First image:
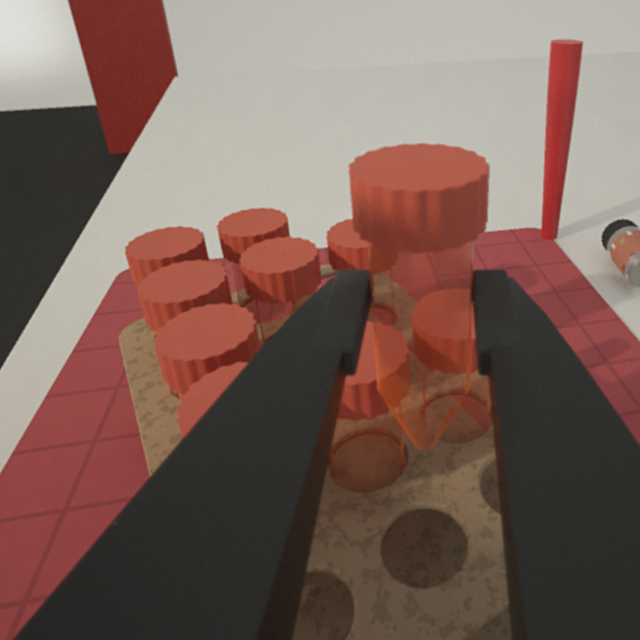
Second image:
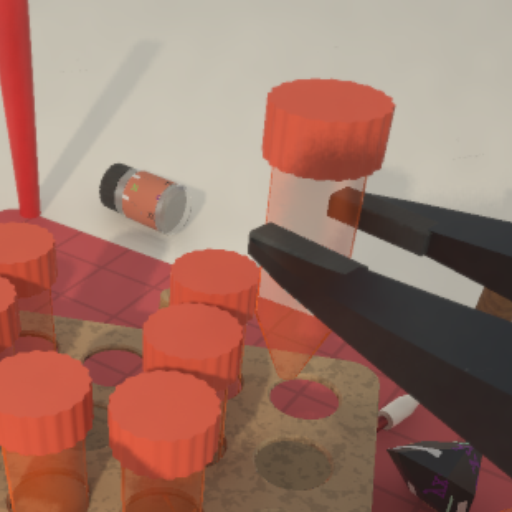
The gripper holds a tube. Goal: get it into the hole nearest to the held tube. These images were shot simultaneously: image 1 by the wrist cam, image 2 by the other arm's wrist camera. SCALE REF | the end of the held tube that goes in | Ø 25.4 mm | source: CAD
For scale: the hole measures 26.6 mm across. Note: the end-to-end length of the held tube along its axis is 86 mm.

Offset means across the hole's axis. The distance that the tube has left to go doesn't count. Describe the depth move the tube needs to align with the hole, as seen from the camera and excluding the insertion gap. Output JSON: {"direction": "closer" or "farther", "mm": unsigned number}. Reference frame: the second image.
{"direction": "closer", "mm": 5.4}
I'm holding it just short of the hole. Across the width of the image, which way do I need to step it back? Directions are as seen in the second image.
To the right.
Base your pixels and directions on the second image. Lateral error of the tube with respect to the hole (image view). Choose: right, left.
Left
